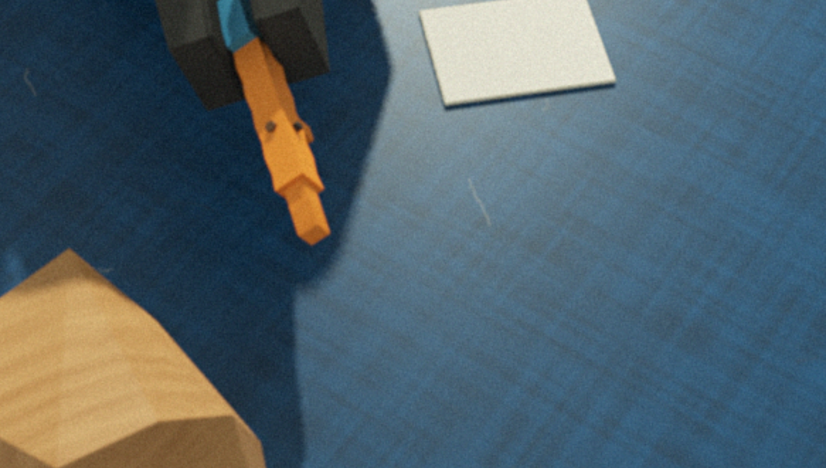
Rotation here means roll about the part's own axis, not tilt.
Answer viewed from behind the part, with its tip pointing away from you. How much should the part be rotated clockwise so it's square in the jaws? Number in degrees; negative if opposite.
-17
